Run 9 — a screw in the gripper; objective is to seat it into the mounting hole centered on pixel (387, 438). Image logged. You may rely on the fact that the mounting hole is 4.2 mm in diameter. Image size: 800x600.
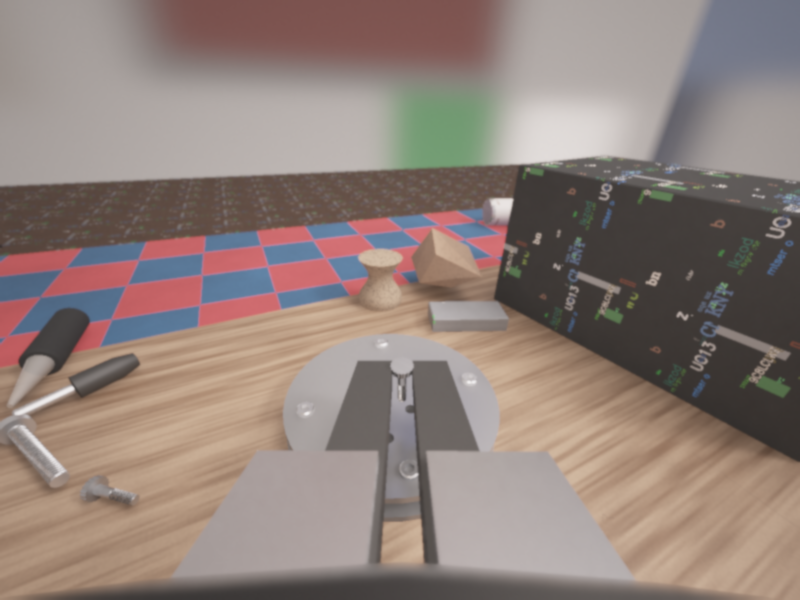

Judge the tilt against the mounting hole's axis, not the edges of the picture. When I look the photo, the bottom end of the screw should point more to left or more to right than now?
left

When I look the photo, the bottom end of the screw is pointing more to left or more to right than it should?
right

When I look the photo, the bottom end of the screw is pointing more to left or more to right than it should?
right

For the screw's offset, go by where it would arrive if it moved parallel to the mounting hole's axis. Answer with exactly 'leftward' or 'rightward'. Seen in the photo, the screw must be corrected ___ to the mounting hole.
leftward

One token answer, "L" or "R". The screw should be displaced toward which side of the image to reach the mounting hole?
L

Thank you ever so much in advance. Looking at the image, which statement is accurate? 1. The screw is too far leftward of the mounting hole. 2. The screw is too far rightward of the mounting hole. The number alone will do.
2

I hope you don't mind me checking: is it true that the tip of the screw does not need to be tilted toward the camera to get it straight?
No

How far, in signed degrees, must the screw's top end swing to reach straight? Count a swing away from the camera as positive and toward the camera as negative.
+6.0°

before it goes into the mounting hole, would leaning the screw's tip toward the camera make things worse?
no

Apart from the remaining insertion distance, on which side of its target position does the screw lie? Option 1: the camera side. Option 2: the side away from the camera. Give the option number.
2

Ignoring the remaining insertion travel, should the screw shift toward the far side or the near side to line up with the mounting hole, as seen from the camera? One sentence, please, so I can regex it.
It should shift toward the near side.
